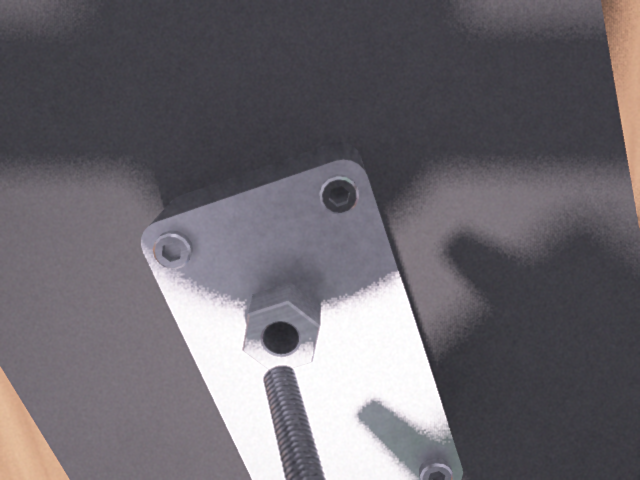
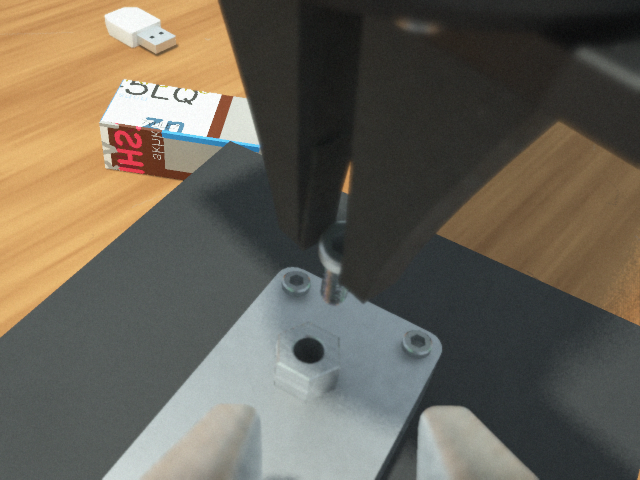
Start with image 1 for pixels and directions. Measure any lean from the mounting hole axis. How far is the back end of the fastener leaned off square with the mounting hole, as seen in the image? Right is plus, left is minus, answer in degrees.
17°

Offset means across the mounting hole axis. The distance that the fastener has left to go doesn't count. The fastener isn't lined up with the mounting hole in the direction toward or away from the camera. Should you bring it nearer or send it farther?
Farther

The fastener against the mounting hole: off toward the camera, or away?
toward the camera

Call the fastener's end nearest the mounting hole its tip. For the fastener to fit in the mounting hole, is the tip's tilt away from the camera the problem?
No
